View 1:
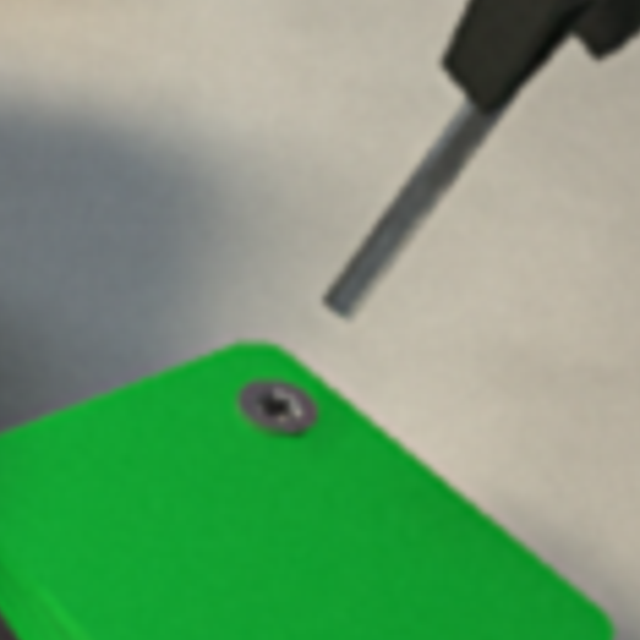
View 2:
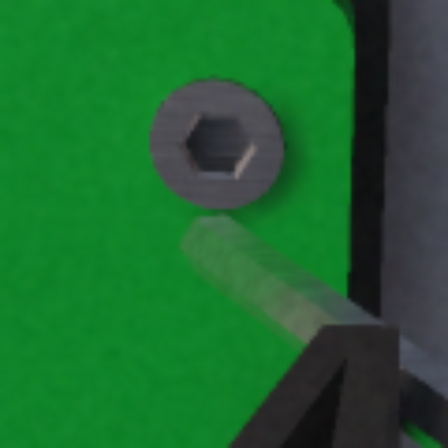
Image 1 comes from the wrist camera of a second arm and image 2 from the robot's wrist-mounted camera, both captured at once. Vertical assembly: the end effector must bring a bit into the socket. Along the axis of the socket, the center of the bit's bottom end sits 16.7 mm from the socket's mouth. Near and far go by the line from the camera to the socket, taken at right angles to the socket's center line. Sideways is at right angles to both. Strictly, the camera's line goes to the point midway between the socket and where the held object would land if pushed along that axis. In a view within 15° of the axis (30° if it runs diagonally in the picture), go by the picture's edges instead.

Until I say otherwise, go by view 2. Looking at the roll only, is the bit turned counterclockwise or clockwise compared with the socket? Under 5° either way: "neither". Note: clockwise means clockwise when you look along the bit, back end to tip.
neither
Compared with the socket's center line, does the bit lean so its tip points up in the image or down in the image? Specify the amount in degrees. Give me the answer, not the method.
up, 3°
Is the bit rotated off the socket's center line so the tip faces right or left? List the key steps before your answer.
Tip at (208, 242)
30 mm back along its center line: (416, 393)
If it were straight, that would be at (161, 402)
The difference has a component of 250.1 px right
At about 18.56 px/mm, that's 250.1 / 18.56 = 13.5 mm
Its back end leans asin(13.5 / 30) = 27° that way, so its tip points left
Final answer: left
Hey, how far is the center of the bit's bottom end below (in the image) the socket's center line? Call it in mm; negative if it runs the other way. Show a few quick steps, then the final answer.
Tip at (208, 242), socket at (216, 146)
Gap along the axis ≈ 16.7 mm
Pushed straight in, it lands at (226, 181)
Its miss has a component of 35.2 px down in the image
Scale that way ≈ 12.84 px/mm
Offset = 35.2 / 12.84 = 2.7 mm
Final answer: 2.7
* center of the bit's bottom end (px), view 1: (336, 311)
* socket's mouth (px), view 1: (277, 404)
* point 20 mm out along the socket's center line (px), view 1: (324, 278)
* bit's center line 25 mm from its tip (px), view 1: (467, 130)
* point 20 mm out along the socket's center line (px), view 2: (192, 217)
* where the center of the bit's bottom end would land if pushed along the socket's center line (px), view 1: (297, 415)
